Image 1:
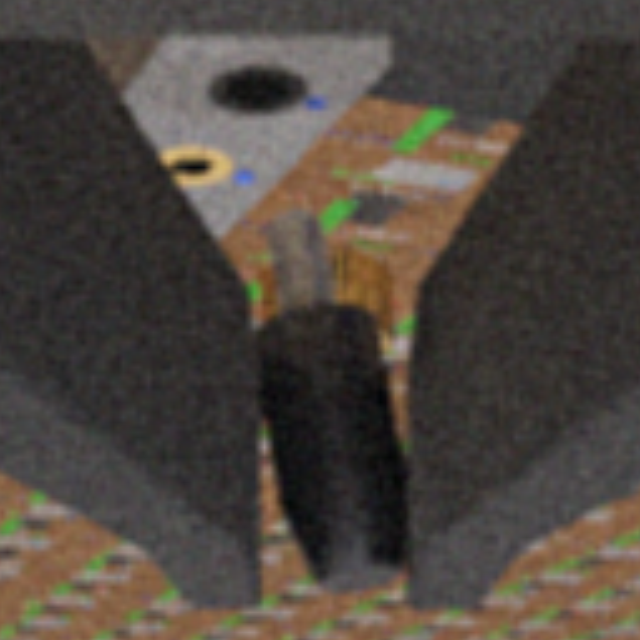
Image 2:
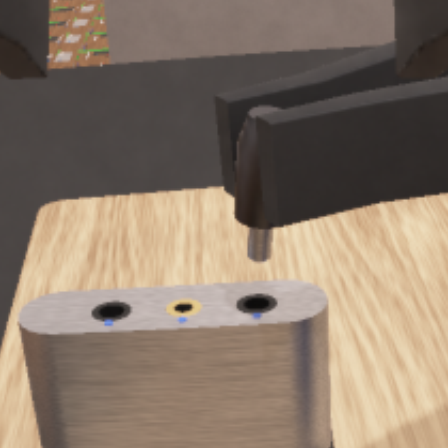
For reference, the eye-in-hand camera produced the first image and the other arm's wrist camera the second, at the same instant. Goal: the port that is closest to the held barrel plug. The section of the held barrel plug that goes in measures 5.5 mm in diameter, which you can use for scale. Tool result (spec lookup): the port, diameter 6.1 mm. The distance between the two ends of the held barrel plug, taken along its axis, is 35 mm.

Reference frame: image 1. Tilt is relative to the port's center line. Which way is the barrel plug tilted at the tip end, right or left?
Left
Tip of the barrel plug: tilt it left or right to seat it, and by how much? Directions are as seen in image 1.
Right by 8°
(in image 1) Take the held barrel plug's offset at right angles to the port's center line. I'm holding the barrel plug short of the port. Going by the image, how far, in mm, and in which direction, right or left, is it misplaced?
2.8 mm, right
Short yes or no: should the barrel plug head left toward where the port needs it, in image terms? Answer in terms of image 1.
Yes
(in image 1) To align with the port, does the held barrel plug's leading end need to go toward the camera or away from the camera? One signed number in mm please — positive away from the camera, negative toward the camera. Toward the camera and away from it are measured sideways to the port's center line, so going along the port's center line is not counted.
0.1
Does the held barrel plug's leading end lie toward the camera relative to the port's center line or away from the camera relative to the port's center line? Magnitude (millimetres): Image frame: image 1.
Toward, 0.1 mm
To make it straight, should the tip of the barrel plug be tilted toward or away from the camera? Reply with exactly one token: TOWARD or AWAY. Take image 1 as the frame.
TOWARD
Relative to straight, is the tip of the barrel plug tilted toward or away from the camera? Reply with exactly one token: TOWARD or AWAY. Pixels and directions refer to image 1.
AWAY
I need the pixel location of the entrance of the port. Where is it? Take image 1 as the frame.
(258, 90)
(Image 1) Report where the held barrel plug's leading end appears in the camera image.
(293, 221)
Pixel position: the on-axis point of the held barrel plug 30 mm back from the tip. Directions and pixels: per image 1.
(350, 526)
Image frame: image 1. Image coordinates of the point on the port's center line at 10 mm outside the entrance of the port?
(262, 192)
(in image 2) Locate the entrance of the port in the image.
(256, 303)
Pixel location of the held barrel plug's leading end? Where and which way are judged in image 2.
(259, 258)
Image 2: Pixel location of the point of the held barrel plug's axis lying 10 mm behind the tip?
(261, 219)
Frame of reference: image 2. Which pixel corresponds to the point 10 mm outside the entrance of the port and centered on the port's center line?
(254, 265)
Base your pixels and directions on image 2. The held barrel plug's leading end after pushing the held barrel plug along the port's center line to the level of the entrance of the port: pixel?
(262, 308)
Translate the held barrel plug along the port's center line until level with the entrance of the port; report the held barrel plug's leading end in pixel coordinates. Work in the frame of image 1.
(288, 89)
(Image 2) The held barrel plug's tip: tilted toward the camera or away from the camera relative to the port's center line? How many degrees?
Away, 6°
